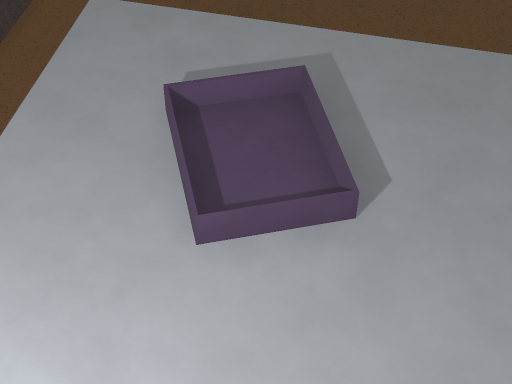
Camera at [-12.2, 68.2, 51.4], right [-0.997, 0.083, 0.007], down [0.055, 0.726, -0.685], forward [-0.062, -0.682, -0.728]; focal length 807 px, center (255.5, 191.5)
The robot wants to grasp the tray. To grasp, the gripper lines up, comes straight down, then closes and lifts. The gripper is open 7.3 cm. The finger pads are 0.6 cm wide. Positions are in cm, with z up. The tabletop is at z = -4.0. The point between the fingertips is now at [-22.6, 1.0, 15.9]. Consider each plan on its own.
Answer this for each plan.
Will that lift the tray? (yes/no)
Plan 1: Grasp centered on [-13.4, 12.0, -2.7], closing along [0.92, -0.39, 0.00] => no
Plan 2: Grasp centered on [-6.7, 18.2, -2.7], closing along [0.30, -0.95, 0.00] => no
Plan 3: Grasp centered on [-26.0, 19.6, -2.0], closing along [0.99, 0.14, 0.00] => no
